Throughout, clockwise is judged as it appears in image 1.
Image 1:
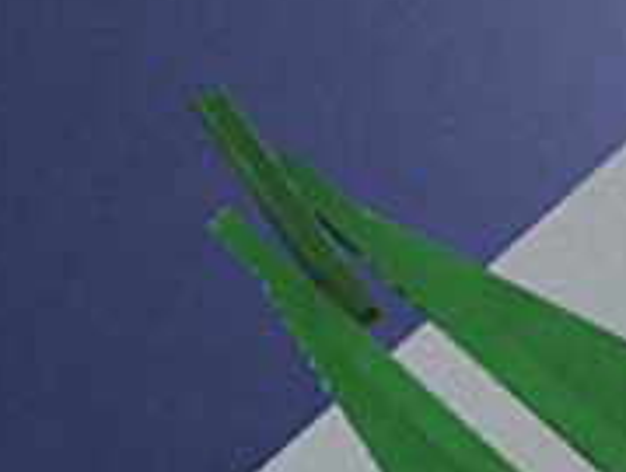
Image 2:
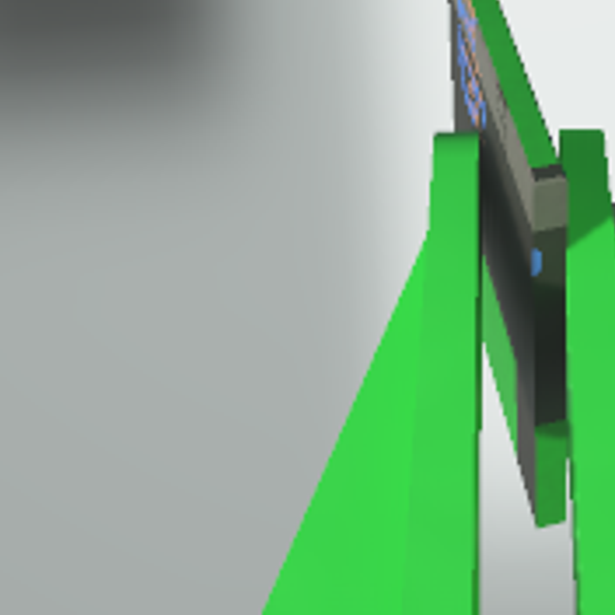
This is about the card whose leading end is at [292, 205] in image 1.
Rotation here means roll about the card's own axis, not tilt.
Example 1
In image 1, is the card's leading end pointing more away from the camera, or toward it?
Toward

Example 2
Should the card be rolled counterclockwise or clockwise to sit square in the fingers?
Counterclockwise
